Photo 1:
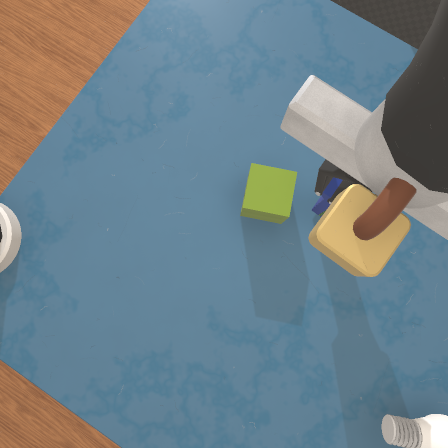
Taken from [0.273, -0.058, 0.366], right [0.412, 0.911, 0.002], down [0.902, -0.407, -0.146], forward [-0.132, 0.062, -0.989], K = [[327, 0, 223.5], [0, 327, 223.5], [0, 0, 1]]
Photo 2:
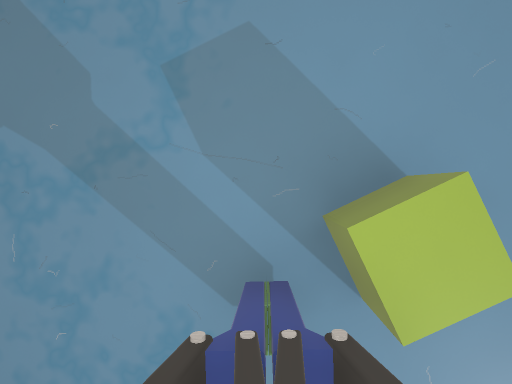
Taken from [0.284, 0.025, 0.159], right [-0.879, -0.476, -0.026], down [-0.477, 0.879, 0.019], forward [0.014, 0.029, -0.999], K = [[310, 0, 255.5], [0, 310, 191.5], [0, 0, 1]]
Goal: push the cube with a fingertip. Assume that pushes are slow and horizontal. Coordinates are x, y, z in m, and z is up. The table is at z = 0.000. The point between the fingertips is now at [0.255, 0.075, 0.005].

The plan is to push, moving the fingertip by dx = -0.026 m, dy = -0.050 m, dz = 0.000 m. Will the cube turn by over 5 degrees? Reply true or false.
true
